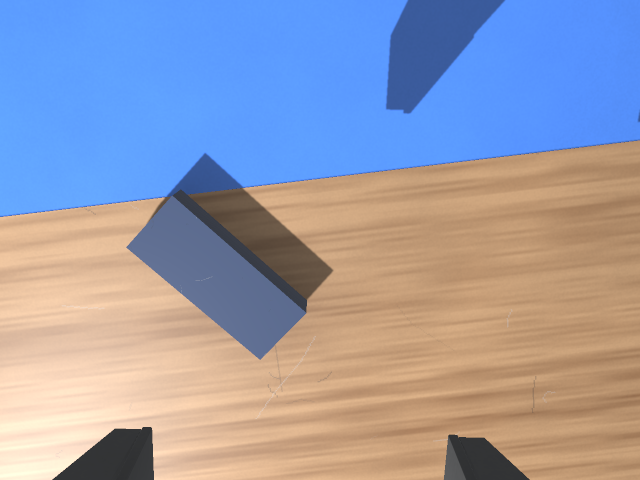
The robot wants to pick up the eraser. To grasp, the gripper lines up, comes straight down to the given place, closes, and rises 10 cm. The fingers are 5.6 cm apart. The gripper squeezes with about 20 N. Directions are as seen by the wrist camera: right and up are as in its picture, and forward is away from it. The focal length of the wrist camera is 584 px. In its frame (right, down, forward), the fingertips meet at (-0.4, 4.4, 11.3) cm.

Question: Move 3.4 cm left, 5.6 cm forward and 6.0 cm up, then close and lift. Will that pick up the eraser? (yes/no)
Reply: no

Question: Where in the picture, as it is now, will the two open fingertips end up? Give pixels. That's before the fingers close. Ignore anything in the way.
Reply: (92, 183) and (286, 190)

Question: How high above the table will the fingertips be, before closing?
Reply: 0.4 cm

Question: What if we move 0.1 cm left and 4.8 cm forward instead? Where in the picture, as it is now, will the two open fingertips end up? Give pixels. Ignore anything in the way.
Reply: (200, 397) and (403, 402)
